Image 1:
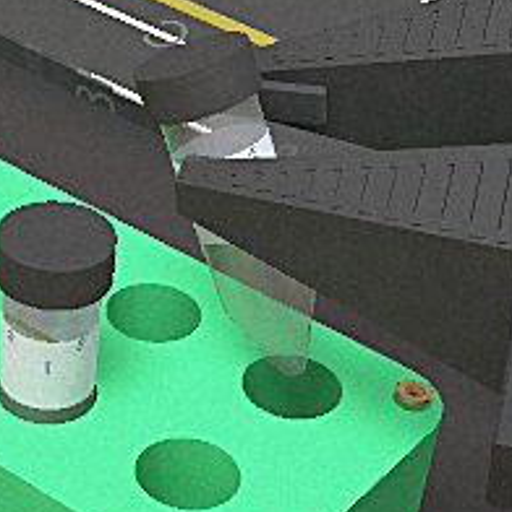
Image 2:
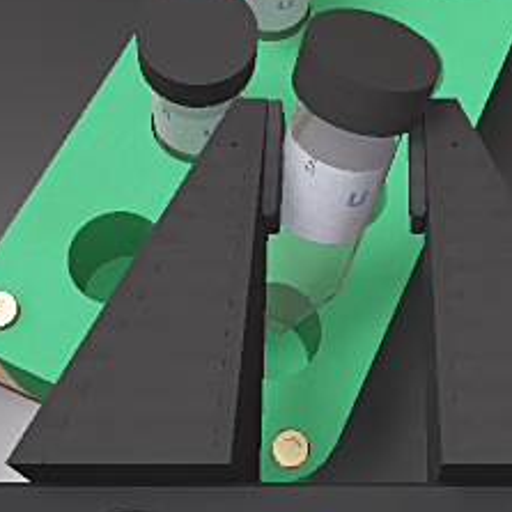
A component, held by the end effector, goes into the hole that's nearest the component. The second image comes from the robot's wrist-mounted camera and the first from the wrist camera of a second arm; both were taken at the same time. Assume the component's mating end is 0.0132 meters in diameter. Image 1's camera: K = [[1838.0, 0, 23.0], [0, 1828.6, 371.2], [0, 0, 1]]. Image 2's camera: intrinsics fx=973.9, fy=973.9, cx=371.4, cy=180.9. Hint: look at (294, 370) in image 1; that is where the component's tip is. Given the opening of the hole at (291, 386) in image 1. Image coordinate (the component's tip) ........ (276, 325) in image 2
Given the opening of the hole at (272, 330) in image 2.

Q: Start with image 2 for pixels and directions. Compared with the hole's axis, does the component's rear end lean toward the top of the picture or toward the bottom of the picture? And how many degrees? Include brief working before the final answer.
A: Leading end at (276, 325)
30 mm back along its center line: (332, 166)
If it were straight, that would be at (295, 258)
The difference has a component of 104.0 px toward the top of the picture
At about 7.9 px/mm, that's 104.0 / 7.9 = 13.2 mm
Its rear end leans asin(13.2 / 30) = 26° that way, so its leading end points toward the bottom of the picture
Final answer: Up, 26 deg
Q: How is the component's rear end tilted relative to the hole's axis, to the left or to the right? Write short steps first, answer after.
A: Leading end at (276, 325)
30 mm back along its center line: (332, 166)
If it were straight, that would be at (295, 258)
The difference has a component of 37.6 px to the right
At about 8.45 px/mm, that's 37.6 / 8.45 = 4.4 mm
Its rear end leans asin(4.4 / 30) = 8° that way, so its leading end points to the left
Final answer: Right
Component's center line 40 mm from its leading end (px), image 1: (208, 110)
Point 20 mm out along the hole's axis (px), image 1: (311, 273)
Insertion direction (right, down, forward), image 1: [-0.04, 0.77, 0.64]
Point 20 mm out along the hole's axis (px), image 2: (282, 290)
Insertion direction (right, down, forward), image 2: [-0.16, 0.39, 0.91]
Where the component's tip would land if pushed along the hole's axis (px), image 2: (275, 329)
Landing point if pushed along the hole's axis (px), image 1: (291, 384)
